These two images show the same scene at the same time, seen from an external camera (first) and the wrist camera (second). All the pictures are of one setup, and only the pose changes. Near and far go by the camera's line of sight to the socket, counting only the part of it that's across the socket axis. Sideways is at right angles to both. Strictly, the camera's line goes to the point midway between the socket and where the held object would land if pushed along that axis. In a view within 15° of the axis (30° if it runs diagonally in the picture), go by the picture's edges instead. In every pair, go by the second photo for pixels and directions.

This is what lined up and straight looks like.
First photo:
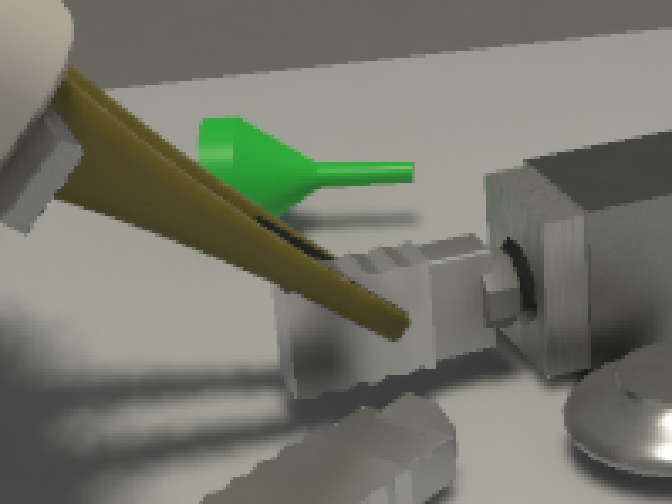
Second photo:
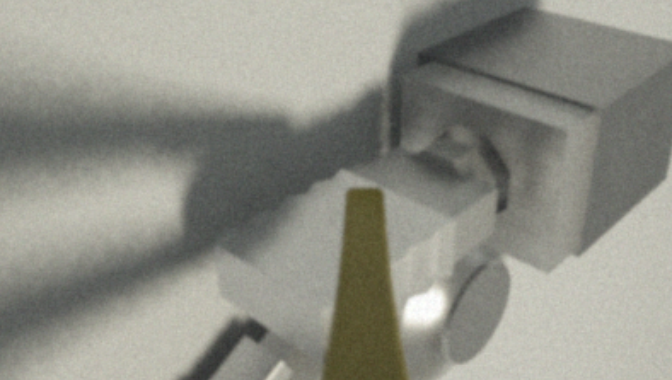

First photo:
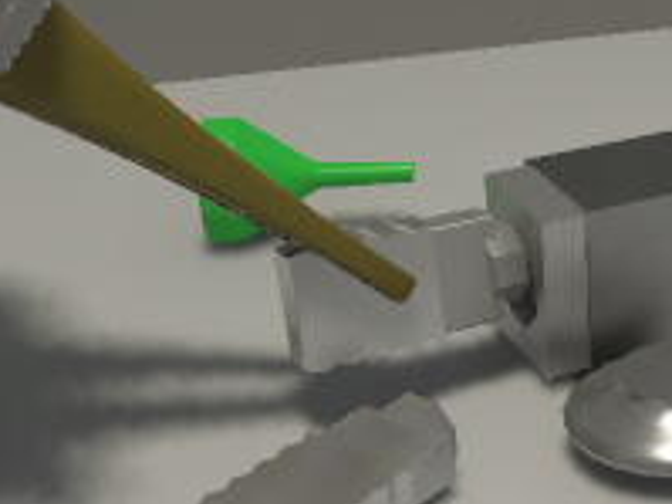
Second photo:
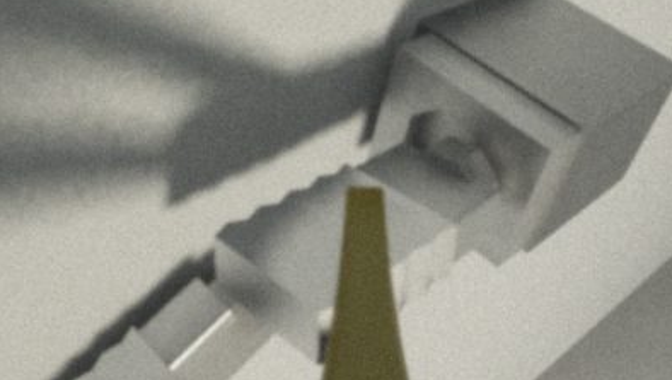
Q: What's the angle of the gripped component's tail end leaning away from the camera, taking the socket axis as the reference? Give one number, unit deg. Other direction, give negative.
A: 1

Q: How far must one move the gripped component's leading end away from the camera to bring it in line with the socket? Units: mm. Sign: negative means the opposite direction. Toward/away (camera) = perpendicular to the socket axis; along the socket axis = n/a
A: 3

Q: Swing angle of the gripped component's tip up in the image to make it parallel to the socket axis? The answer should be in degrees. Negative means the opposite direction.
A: 0
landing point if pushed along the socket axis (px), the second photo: (465, 176)

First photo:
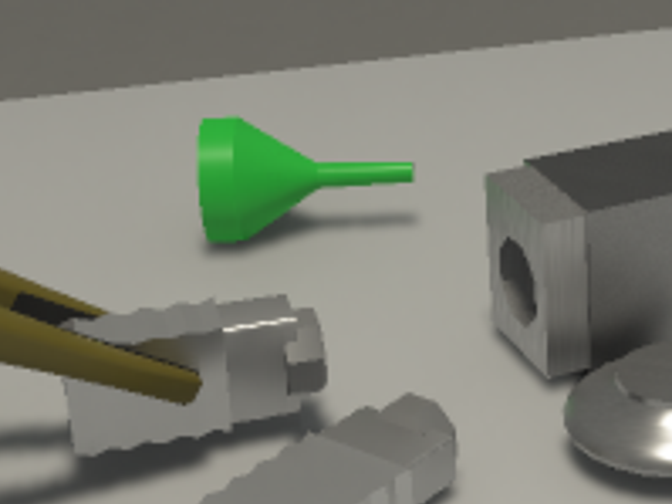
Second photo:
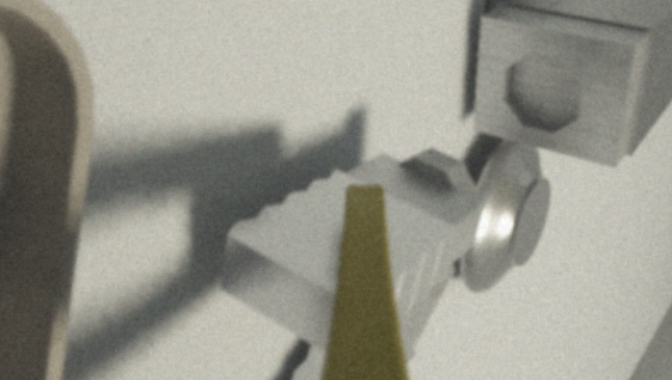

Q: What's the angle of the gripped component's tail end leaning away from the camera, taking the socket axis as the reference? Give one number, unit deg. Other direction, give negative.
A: -6

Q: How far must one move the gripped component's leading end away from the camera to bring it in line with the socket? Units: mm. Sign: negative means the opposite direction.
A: -6

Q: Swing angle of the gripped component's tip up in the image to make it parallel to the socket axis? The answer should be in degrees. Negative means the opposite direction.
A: 4
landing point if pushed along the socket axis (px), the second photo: (530, 106)
